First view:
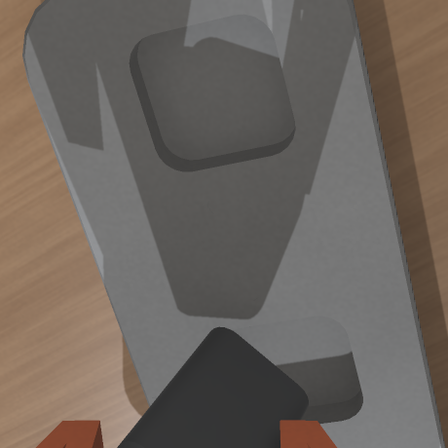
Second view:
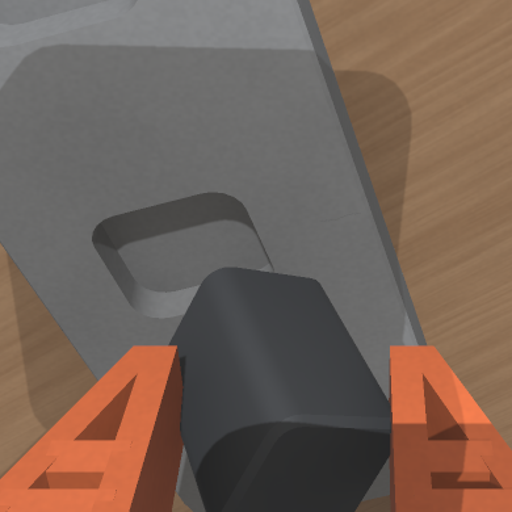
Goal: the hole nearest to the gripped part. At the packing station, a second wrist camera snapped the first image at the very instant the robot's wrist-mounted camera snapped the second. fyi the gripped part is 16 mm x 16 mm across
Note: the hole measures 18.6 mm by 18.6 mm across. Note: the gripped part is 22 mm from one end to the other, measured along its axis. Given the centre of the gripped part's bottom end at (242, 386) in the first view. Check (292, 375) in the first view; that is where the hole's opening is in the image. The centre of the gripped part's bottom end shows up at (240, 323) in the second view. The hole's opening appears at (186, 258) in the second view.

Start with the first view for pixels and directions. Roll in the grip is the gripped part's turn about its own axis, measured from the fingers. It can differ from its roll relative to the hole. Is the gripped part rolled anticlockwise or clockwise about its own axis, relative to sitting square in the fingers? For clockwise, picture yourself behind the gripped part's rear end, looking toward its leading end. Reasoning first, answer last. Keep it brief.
Across its leading end, its midline runs from (201, 351) to (284, 421)
Square in the fingers, that would run from (195, 370) to (291, 403)
So it's rolled about 31° clockwise
Final answer: clockwise

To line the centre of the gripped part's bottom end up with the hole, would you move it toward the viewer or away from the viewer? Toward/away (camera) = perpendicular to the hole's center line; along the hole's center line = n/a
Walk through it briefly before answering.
The first view: leading end at (242, 386), hole at (292, 375)
The second view: leading end at (240, 323), hole at (186, 258)
Let g be the gap along the axis, d the offset away from the first view's camera, and s the offset to the right in the first view
s ≈ -6.7 mm
In the first view it looks 2.1 mm out along the axis: 0.62 g + 0.78 d + 0.04 s = 2.1
In the second view it looks 6.9 mm out along the axis: 0.74 g - 0.68 d + 0.05 s = 6.9
Solving: g = 7.3 mm, d = -2.7 mm
Final answer: away

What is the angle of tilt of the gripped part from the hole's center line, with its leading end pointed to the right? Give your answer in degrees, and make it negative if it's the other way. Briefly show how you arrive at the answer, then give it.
Leading end at (242, 386)
10 mm back along its center line: (206, 439)
If it were straight, that would be at (233, 439)
The difference has a component of 26.7 px to the left
At about 8.08 px/mm, that's 26.7 / 8.08 = 3.3 mm
Its rear end leans asin(3.3 / 10) = 19° that way, so its leading end points to the right
Final answer: 19

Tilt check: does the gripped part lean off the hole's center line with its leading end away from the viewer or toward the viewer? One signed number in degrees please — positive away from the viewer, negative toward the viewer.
-6
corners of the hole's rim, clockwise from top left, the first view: (214, 332), (342, 311), (368, 417), (246, 433)
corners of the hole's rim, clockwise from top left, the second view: (80, 224), (235, 184), (283, 289), (142, 324)
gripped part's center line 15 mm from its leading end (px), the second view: (286, 425)
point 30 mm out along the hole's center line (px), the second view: (161, 505)
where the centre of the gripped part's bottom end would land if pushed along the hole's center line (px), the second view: (242, 274)
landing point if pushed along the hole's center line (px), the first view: (248, 353)

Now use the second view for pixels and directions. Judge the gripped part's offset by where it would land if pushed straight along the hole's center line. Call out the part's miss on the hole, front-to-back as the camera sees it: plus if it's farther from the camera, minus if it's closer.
+2.6 mm

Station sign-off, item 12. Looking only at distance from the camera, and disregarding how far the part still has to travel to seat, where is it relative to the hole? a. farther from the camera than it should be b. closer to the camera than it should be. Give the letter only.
a
